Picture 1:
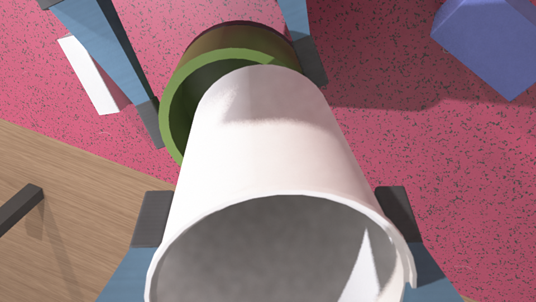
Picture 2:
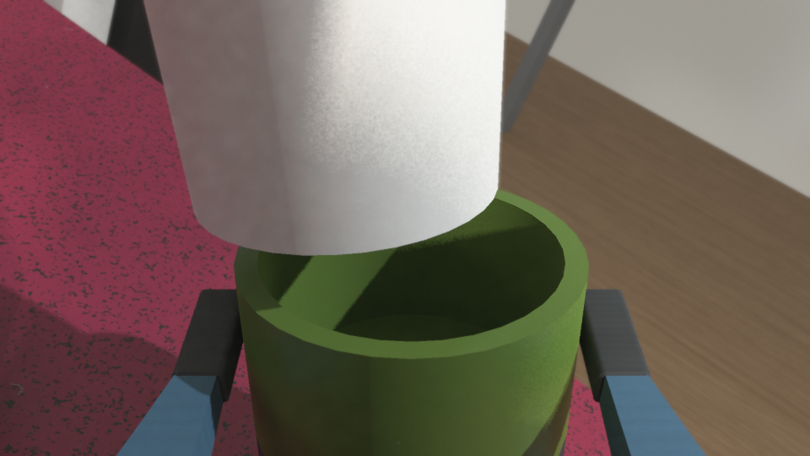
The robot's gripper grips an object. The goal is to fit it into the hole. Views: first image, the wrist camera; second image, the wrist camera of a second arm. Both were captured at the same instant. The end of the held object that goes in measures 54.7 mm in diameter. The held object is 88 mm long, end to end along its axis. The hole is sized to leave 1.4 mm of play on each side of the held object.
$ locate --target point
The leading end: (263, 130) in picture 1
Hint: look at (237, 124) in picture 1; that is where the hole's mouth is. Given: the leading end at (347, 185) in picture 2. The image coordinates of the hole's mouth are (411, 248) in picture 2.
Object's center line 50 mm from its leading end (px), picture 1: (271, 206)
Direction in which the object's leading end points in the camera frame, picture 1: [-0.07, -0.49, 0.87]
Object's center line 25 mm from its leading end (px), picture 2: (334, 47)
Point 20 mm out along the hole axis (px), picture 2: (411, 150)
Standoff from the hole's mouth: 12.7 mm
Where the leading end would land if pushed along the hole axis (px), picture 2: (350, 245)
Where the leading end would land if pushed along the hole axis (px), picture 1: (263, 117)
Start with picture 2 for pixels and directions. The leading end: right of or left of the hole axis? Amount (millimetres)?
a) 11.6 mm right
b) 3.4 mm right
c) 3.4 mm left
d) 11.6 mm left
d
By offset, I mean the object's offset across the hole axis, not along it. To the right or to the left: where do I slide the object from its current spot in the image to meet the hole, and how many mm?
To the right, 11.6 mm
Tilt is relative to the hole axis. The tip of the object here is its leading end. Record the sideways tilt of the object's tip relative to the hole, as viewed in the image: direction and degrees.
Right, 3°
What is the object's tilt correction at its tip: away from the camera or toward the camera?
The tip needs 3° away from the camera.
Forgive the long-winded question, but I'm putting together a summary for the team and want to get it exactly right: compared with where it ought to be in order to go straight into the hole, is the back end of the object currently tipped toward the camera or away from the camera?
Away
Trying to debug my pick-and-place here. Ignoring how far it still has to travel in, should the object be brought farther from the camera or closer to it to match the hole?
Closer
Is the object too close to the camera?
No.
